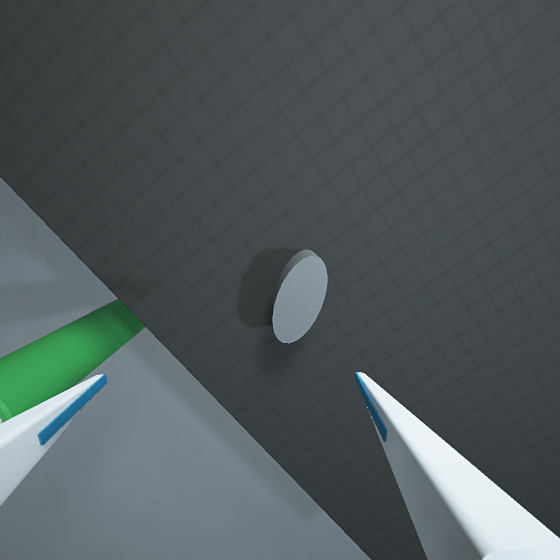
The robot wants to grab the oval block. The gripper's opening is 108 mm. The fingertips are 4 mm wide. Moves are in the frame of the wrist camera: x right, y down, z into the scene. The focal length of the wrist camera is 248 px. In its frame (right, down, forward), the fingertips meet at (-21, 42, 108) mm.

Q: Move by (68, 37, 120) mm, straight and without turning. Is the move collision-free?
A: Yes

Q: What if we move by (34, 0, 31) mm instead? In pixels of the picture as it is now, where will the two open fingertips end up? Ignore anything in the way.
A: (205, 356) and (397, 354)

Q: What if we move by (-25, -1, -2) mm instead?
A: (44, 377) and (297, 375)

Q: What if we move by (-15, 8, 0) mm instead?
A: (72, 396) and (320, 394)

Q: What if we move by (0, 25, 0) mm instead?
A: (106, 435) and (354, 433)

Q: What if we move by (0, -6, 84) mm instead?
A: (182, 327) and (322, 326)

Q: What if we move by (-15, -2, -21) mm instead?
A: (20, 395) and (329, 392)

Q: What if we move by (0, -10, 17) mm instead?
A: (130, 345) and (344, 344)
